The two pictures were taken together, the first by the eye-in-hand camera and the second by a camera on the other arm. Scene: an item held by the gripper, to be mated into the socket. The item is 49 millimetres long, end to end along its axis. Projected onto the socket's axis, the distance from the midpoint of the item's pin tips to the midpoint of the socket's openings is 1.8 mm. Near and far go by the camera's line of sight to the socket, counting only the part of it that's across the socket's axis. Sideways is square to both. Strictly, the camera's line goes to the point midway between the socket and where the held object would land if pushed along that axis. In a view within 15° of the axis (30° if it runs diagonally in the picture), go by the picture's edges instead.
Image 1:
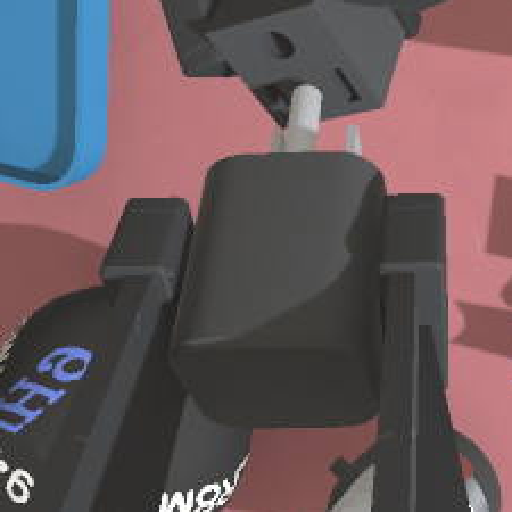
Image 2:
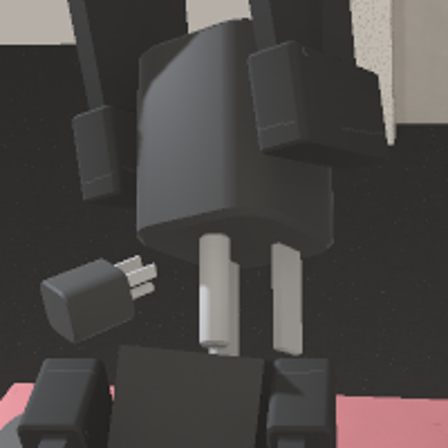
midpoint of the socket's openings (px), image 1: (295, 71)
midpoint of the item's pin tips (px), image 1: (313, 117)
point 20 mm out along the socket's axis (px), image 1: (259, 164)
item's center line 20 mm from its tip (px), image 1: (301, 214)
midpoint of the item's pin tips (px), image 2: (237, 352)
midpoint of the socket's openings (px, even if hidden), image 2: (213, 358)
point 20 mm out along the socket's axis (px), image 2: (228, 227)
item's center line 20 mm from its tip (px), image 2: (236, 231)
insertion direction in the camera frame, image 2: [-0.11, 0.99, -0.06]
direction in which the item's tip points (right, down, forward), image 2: [0.02, 0.98, -0.17]
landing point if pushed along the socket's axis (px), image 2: (236, 363)
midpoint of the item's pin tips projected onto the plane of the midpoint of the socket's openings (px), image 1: (316, 109)
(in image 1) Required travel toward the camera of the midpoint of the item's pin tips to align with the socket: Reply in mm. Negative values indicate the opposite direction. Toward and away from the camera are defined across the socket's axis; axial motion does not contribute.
+7
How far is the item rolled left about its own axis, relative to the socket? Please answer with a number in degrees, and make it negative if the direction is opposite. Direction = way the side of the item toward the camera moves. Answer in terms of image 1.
-22
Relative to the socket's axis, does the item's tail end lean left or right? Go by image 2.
left
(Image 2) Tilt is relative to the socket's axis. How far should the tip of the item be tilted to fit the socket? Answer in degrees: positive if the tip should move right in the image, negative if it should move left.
-7°
